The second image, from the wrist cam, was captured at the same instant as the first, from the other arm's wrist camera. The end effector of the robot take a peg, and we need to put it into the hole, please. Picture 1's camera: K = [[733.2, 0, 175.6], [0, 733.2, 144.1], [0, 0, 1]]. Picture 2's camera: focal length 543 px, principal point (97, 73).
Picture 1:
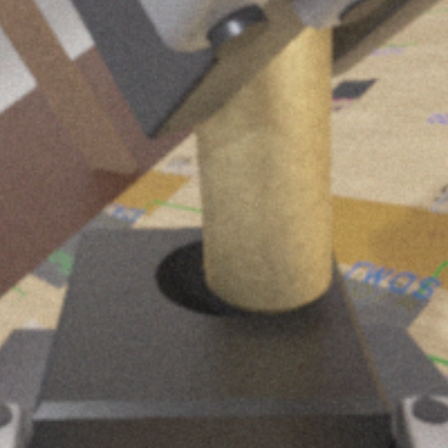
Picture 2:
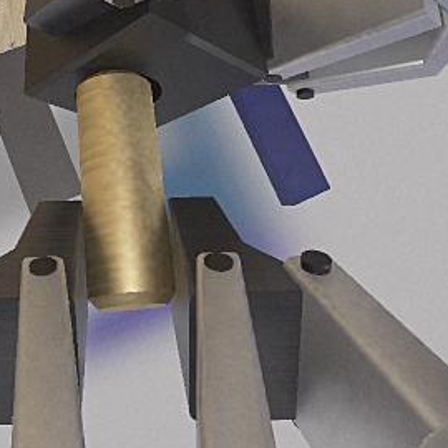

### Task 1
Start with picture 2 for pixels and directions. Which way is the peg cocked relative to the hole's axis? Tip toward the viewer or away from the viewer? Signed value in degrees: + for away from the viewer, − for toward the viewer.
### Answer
-2

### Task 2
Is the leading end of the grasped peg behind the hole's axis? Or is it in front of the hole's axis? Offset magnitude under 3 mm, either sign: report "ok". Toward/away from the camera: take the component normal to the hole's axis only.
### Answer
In front

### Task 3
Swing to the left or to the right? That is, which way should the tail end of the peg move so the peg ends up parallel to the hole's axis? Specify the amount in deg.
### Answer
2 degrees left

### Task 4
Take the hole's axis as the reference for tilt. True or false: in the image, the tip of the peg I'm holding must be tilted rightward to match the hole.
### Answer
True
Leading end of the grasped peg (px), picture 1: (268, 285)
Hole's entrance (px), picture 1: (227, 273)
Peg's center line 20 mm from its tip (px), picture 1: (263, 154)
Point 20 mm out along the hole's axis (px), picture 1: (227, 146)
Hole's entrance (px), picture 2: (118, 94)
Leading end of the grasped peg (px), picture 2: (112, 82)
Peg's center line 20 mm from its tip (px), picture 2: (120, 166)
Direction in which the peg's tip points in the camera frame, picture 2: [-0.07, -0.89, 0.46]
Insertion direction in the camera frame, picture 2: [-0.03, -0.87, 0.50]
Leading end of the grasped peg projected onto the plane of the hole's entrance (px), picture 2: (112, 81)
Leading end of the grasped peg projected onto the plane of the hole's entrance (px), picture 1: (268, 288)

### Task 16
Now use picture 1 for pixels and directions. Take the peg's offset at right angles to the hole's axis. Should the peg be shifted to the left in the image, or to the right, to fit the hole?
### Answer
It should be shifted to the left.

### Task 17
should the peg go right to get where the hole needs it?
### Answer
no

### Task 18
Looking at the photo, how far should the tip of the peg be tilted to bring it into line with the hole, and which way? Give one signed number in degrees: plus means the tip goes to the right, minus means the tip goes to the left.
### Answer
-3°

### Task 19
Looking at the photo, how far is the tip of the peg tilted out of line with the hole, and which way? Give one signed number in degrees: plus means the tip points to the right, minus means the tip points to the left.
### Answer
3°
